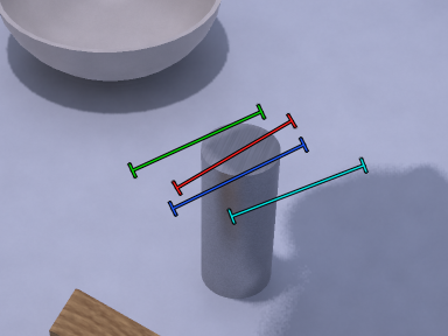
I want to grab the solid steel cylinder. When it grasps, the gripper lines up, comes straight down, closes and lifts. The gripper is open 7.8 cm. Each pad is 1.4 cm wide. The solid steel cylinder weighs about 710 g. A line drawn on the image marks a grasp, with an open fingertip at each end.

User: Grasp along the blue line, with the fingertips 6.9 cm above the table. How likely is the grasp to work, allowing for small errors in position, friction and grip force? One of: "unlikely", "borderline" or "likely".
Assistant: likely
